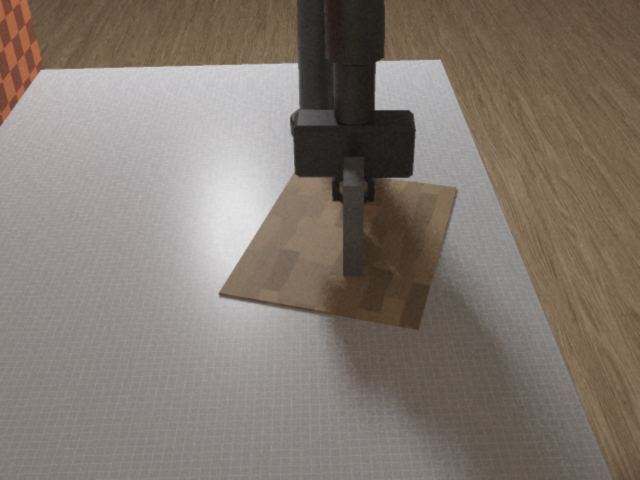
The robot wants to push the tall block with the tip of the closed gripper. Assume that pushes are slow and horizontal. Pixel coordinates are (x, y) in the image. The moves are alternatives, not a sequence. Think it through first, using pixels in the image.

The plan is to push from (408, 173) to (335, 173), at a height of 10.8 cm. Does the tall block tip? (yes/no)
Center of mass: (353, 217)
The push is 10.8 cm up, and the edge of the base is 1.1 cm past the center of mass.
Tipping takes table friction over about 0.1, and most tables have more.
Answer: yes

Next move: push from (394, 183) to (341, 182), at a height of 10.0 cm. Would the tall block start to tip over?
Center of mass: (353, 217)
The push is 10.0 cm up, and the edge of the base is 1.0 cm past the center of mass.
Tipping takes table friction over about 0.1, and most tables have more.
Answer: Yes.
